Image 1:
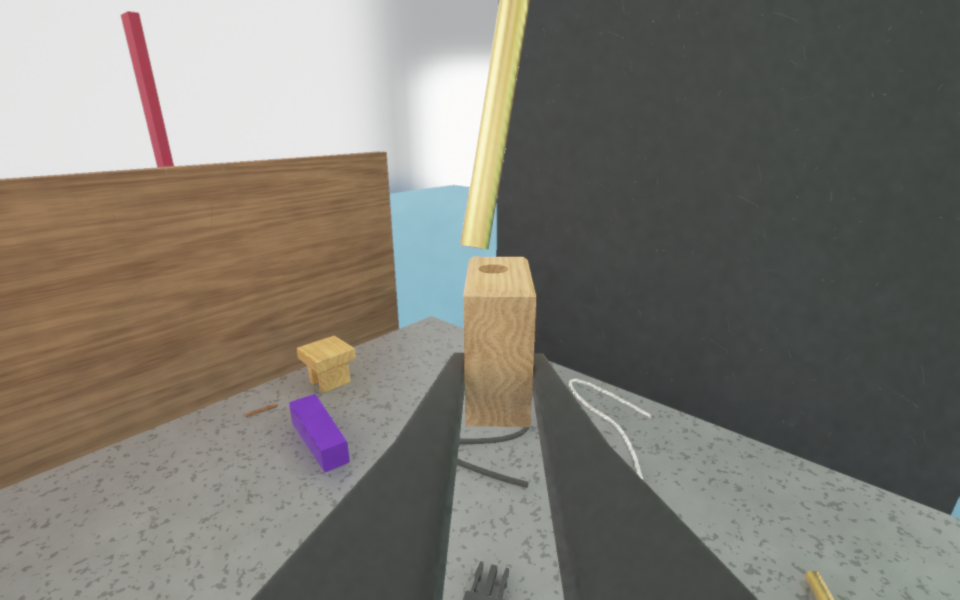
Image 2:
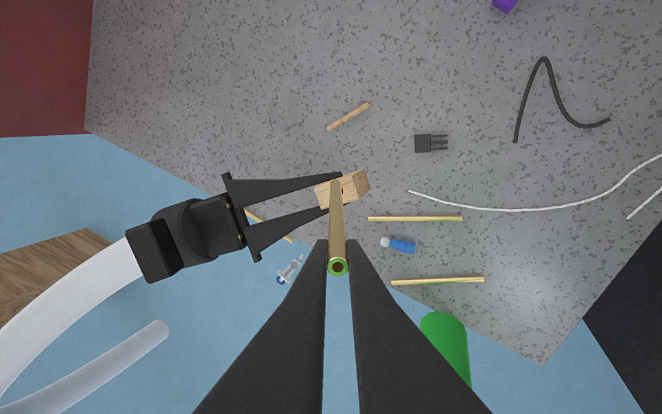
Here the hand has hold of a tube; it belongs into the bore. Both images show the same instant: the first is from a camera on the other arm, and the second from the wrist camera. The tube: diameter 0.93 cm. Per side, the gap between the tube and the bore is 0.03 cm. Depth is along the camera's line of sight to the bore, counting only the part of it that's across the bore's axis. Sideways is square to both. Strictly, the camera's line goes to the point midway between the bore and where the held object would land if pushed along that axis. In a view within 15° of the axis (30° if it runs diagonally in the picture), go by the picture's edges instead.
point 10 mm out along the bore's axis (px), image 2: (333, 193)

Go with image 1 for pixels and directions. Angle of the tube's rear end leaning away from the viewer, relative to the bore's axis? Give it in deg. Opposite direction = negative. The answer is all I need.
16.8
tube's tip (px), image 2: (335, 184)
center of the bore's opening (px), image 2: (337, 191)
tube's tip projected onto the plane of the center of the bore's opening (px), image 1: (474, 266)
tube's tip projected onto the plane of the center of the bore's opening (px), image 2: (337, 183)

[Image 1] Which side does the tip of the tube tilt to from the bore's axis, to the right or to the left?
left

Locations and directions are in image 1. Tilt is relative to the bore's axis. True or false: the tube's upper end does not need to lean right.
true
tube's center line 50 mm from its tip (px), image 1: (500, 90)
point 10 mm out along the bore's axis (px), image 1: (493, 238)

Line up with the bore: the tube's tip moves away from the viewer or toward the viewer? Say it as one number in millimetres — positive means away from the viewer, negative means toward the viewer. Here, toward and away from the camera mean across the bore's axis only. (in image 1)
-2.6

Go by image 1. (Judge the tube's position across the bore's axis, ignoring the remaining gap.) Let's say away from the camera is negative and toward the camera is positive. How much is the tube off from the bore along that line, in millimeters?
-2.6 mm
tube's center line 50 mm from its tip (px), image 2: (336, 203)
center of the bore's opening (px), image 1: (493, 268)
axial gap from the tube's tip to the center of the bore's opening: 6.5 mm
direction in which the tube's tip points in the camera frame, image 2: [0.01, -0.31, 0.95]
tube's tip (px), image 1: (474, 247)

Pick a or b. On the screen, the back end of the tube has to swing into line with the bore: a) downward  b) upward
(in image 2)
b

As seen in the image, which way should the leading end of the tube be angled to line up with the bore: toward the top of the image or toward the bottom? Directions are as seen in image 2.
bottom

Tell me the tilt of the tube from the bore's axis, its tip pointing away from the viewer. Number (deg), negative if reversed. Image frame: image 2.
14.2
